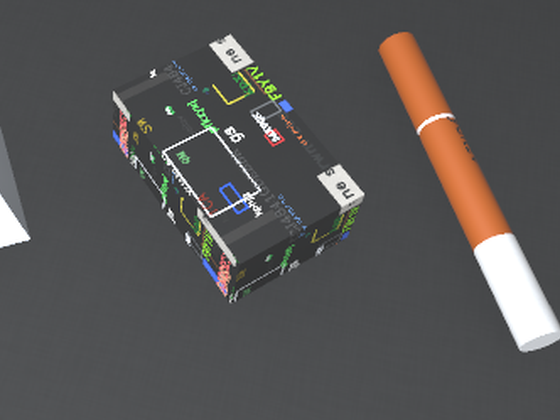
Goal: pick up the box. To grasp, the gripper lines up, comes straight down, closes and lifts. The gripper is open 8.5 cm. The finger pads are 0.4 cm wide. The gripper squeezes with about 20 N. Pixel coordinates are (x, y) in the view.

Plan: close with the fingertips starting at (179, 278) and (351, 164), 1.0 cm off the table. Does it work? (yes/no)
yes
